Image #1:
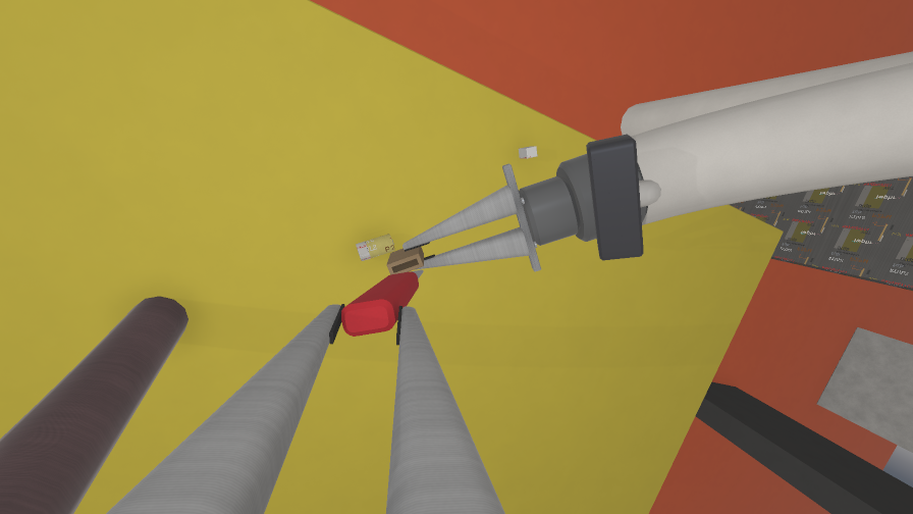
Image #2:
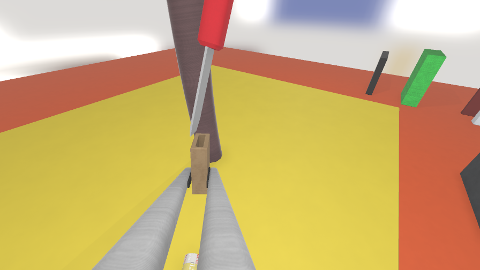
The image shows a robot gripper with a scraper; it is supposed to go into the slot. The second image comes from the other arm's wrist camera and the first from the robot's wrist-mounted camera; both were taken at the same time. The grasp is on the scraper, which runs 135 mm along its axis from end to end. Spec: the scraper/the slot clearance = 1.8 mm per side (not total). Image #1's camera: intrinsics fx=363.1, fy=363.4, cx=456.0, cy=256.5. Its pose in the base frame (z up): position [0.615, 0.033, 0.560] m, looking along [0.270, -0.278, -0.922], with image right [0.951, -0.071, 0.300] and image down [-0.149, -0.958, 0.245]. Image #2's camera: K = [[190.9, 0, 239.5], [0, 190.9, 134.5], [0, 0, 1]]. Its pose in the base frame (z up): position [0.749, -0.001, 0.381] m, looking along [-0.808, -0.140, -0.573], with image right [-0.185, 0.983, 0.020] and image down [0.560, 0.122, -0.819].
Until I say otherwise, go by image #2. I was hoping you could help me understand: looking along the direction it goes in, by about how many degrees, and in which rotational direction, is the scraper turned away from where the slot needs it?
10° clockwise
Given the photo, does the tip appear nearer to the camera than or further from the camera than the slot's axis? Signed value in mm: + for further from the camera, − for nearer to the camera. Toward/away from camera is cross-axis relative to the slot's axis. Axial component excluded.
-5
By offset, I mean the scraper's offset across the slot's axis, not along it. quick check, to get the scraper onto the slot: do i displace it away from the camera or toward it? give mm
away from the camera, 5 mm
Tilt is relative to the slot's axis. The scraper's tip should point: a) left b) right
b
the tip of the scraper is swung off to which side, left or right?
left
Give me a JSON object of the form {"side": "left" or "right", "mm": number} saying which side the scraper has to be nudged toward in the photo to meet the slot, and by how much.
{"side": "right", "mm": 5}
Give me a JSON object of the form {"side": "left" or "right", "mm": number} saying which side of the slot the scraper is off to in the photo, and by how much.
{"side": "left", "mm": 5}
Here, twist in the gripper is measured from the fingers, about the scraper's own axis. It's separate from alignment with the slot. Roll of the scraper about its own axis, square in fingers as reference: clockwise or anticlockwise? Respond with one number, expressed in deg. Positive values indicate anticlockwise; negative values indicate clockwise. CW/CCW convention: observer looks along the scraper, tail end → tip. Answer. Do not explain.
13
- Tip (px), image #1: [413, 271]
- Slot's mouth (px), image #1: [405, 265]
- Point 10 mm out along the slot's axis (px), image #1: [404, 269]
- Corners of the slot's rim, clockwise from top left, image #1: [391, 267], [416, 258], [418, 264], [393, 273]
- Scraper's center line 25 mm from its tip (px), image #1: [408, 276]
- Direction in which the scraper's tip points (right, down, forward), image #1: [0.01, -0.09, 1.00]
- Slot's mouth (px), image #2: [200, 140]
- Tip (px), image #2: [193, 133]
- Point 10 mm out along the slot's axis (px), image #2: [200, 126]
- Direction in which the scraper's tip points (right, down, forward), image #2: [-0.26, 0.91, 0.33]
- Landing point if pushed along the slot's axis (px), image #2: [193, 143]
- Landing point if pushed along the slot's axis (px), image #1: [413, 268]
